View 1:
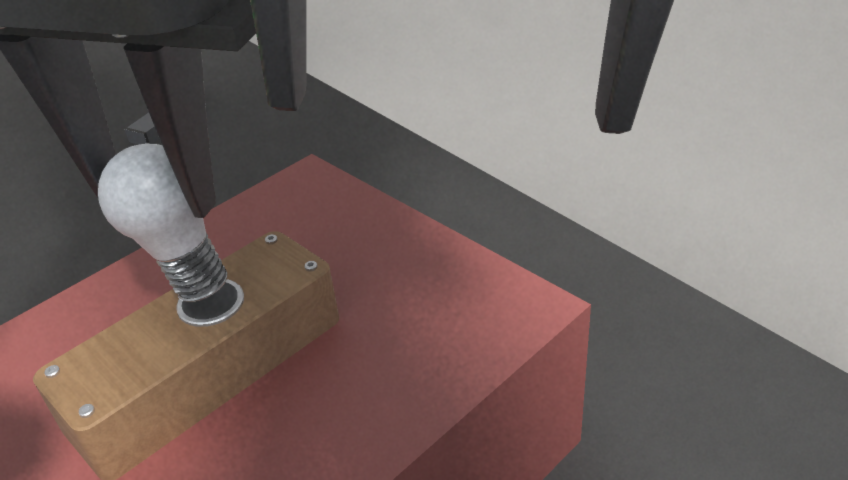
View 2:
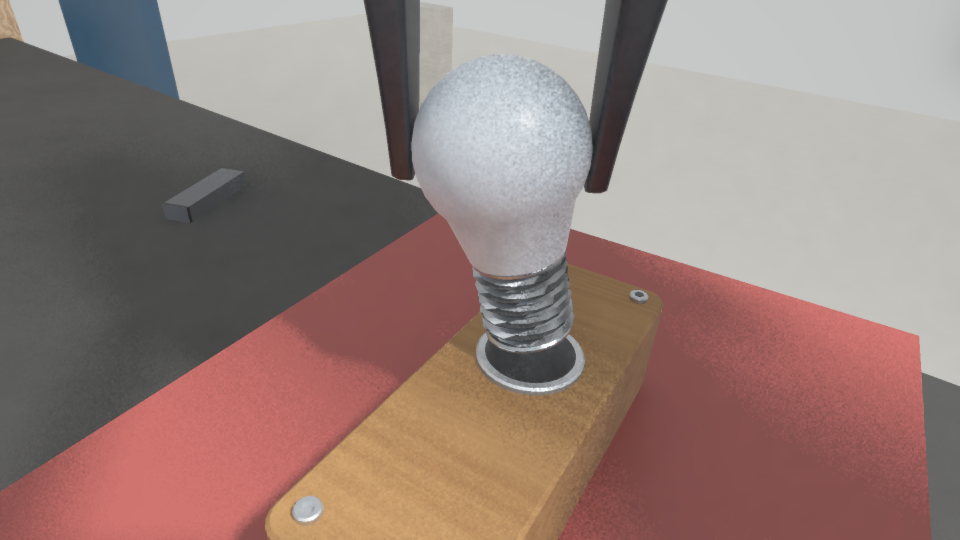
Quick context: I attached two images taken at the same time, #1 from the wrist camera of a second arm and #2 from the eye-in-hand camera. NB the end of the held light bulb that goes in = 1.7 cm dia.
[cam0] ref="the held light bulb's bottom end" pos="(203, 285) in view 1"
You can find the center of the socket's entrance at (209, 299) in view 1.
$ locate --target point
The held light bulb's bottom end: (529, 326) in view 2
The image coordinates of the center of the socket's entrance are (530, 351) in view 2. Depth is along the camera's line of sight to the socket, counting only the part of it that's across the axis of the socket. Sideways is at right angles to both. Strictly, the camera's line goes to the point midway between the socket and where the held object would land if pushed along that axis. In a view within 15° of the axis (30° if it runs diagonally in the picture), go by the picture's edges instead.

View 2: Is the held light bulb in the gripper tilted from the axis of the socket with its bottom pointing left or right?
Right
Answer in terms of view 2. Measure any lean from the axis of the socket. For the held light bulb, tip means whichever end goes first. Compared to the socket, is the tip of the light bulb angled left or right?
Right.
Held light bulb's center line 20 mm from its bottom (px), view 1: (174, 234)
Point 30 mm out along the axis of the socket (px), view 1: (184, 224)
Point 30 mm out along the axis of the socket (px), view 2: (547, 210)
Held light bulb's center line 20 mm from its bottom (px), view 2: (514, 233)
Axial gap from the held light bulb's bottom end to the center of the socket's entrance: 5.7 mm
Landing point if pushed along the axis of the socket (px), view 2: (526, 350)
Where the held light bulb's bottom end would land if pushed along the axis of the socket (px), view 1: (208, 299)
